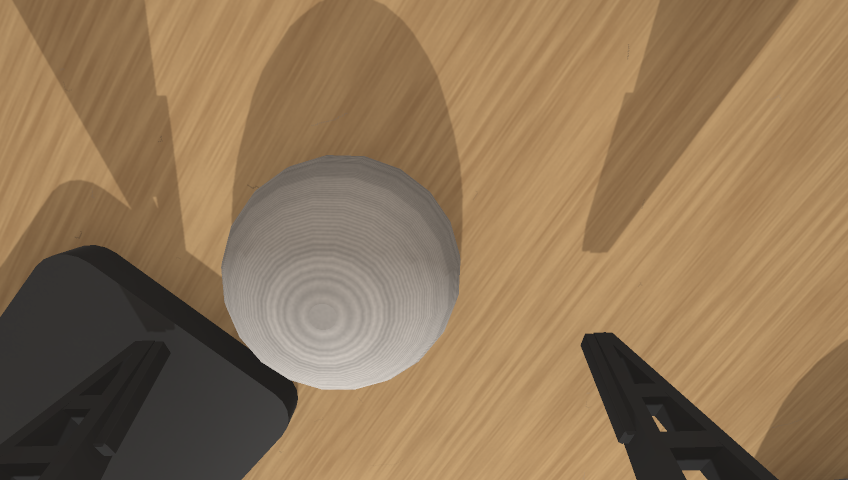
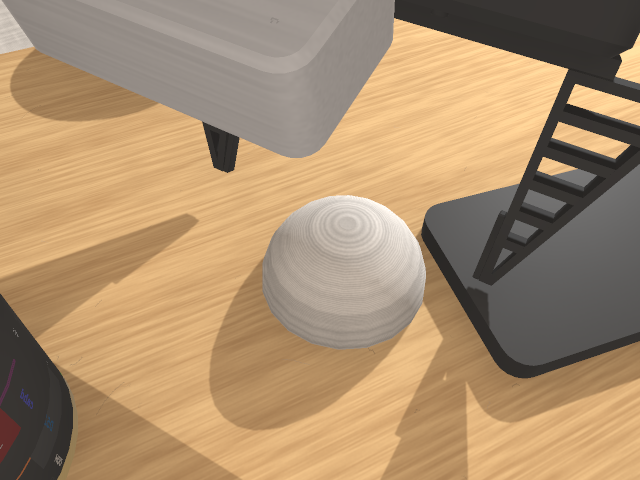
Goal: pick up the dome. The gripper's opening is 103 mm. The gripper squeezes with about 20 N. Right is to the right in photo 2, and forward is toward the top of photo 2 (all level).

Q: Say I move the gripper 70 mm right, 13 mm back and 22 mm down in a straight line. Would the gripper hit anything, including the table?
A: Yes
